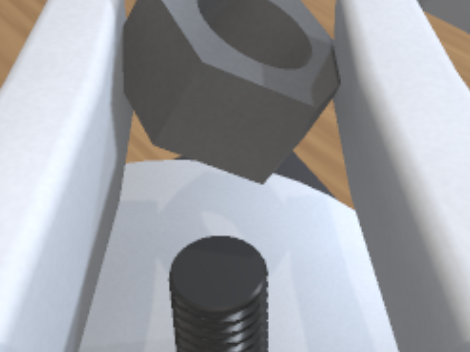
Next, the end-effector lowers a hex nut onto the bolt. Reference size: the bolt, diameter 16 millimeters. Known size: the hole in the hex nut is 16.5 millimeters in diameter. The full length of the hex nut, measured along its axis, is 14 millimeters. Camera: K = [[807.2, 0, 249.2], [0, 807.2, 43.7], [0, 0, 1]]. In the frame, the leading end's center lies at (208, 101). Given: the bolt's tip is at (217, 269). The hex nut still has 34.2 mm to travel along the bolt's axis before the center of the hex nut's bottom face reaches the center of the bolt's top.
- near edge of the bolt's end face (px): (219, 306)
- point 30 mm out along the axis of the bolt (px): (209, 120)
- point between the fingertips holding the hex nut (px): (231, 42)
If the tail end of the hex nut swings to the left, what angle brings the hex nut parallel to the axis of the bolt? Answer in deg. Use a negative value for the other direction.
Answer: 29
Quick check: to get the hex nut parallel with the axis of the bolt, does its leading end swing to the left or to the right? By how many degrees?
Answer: 29° right
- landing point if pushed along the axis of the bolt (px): (217, 275)
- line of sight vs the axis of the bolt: 41°
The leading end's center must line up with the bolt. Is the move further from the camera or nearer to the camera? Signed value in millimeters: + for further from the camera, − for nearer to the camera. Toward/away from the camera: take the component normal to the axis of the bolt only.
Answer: 1.2
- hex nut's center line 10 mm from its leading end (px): (242, 46)
